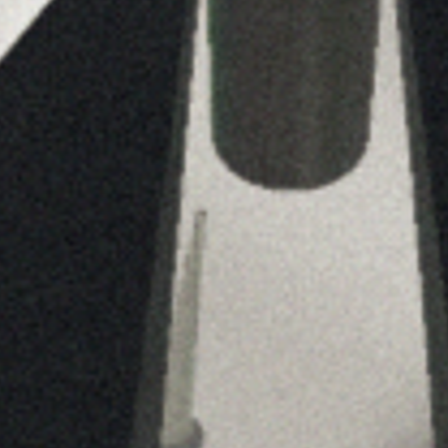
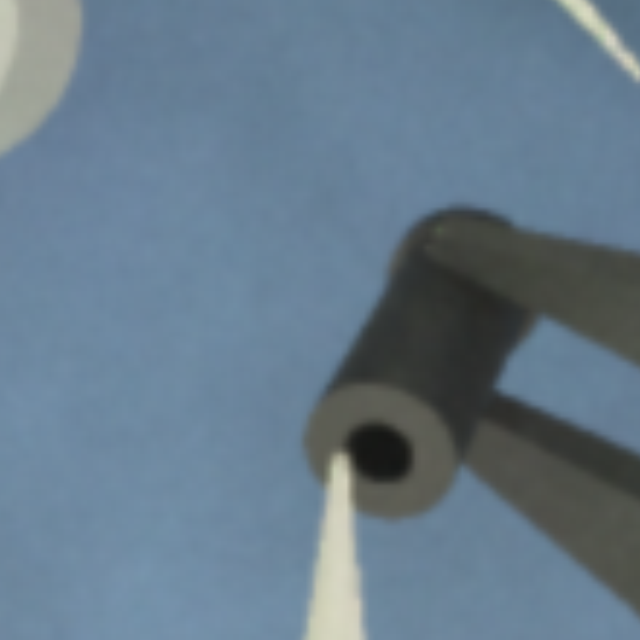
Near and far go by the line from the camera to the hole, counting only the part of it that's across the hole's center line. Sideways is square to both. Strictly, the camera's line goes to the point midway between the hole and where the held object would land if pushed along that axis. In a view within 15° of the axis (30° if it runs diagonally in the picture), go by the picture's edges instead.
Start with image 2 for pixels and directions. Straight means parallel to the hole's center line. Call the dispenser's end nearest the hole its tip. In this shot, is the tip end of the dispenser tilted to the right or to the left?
It's tilted to the left.

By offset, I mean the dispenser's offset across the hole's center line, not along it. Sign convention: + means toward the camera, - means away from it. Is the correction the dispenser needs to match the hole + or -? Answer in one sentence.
The correction is -.

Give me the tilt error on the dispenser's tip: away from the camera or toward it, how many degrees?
Away from the camera, 7°
